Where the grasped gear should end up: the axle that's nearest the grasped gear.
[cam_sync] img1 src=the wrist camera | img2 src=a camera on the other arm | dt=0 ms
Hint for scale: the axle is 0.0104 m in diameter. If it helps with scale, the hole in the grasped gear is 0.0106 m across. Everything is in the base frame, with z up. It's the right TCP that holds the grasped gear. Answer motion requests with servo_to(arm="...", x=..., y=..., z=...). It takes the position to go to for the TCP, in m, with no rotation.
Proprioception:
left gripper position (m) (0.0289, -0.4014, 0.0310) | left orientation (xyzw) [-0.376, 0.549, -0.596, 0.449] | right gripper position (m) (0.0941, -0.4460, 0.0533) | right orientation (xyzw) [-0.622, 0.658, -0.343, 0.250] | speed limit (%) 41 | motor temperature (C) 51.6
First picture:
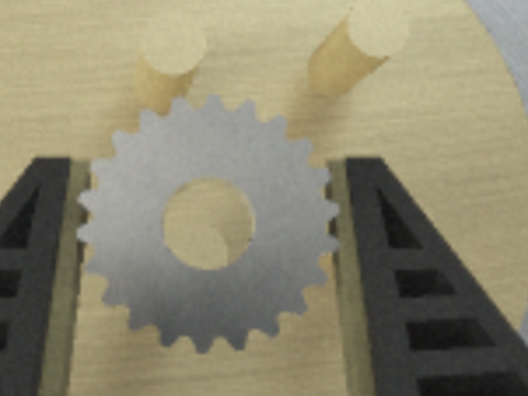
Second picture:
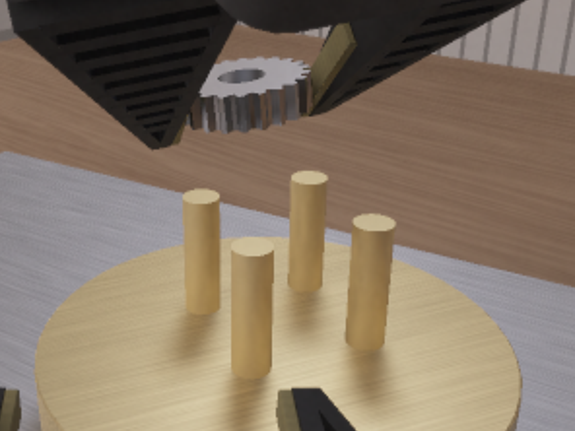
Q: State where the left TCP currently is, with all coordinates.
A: (0.0289, -0.4014, 0.0310)
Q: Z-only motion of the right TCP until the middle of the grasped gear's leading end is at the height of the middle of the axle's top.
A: servo_to(arm="right", x=0.0941, y=-0.4460, z=0.0198)
